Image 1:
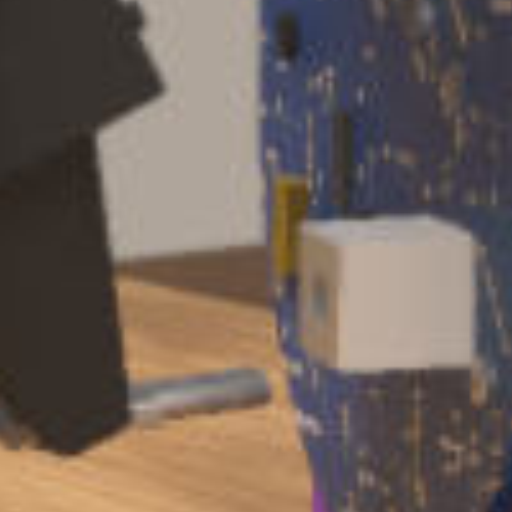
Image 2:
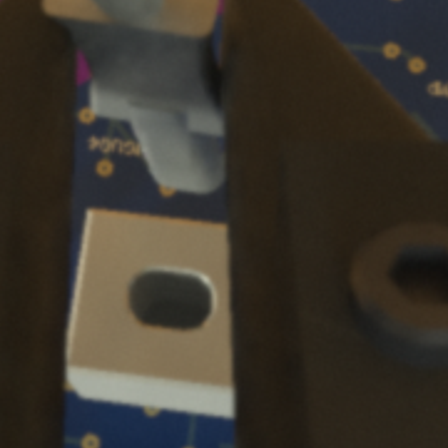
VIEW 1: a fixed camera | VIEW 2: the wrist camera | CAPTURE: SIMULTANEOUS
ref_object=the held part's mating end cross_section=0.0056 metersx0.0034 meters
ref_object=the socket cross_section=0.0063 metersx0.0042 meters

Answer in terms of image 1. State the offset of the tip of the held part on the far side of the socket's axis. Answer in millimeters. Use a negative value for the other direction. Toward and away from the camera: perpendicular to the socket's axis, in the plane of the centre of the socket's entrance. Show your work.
Image 1: leading end at (260, 386), socket at (318, 297)
Image 2: leading end at (189, 169), socket at (170, 299)
Let g be the gap along the axis, d the offset away from image 1's camera, and s the offset downward in image 1
s ≈ 8.2 mm
In image 1 it looks 5.7 mm out along the axis: 0.96 g + 0.27 d = 5.7
In image 2 it looks 3.7 mm across the axis (right is positive): 0.98 d + 0.21 s = 3.7
Solving: g = 5.4 mm, d = 2.0 mm
Final answer: 2.0

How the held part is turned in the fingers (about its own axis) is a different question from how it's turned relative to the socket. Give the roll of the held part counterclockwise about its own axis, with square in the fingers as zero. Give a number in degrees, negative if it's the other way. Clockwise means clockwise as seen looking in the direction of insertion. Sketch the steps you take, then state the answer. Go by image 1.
Across its leading end, its midline runs from (260, 368) to (261, 403)
Square in the fingers, that would run from (258, 368) to (262, 403)
So it's rolled about 14° clockwise
Final answer: -14

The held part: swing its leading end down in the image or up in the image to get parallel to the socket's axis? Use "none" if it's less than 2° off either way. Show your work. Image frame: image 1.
Leading end at (260, 386)
20 mm back along its center line: (61, 414)
If it were straight, that would be at (55, 398)
The difference has a component of 16.9 px down in the image
At about 10.46 px/mm, that's 16.9 / 10.46 = 1.6 mm
Its back end leans asin(1.6 / 20) = 5° that way, so its leading end points up in the image
Final answer: down

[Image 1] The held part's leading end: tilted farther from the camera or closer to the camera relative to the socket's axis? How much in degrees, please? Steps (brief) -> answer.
If it were straight, the held part would be seen about 75° from end-on
It's seen about 70° from end-on
Its back end leans 75 - 70 = 5° closer to the camera, so its leading end points farther from the camera
Final answer: farther, 5°

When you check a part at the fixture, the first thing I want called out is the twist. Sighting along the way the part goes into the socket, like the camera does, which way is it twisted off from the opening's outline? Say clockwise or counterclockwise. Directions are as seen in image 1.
clockwise

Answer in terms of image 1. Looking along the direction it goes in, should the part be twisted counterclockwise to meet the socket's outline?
Yes.

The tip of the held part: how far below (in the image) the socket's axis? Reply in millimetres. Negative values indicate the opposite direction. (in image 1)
8.2

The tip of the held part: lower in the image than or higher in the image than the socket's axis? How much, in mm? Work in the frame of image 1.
lower, 8.2 mm

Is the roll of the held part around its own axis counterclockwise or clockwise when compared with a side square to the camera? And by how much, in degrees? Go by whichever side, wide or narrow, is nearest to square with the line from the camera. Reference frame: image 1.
Hard to tell from this view: somewhere between 49° clockwise and 8° clockwise. A closer look or another angle would help.
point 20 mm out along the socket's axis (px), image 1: (112, 309)
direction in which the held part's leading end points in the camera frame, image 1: [0.98, -0.15, 0.12]
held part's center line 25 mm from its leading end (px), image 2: (134, 13)
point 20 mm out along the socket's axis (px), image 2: (152, 231)
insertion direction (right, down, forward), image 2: [0.07, 0.43, 0.90]
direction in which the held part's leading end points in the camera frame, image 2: [0.15, 0.49, 0.86]
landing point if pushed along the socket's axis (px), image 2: (192, 189)
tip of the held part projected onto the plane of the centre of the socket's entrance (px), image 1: (316, 382)

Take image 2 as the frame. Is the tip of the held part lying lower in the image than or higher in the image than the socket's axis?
higher

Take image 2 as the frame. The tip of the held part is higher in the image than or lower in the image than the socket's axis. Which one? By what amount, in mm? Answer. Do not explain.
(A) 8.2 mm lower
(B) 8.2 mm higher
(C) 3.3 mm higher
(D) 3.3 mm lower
B

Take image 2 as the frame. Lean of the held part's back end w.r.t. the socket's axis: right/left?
left
